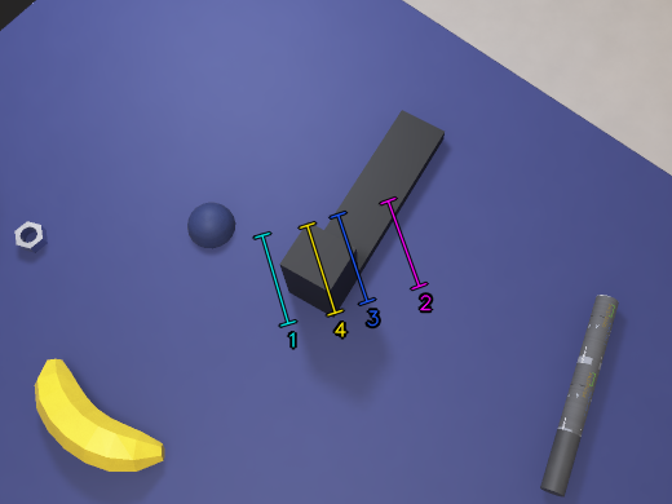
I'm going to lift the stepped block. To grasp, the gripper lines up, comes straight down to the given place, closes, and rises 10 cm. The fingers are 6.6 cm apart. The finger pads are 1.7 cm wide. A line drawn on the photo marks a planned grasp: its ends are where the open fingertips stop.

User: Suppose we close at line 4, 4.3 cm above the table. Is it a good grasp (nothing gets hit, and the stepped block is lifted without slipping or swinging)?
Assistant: Yes.
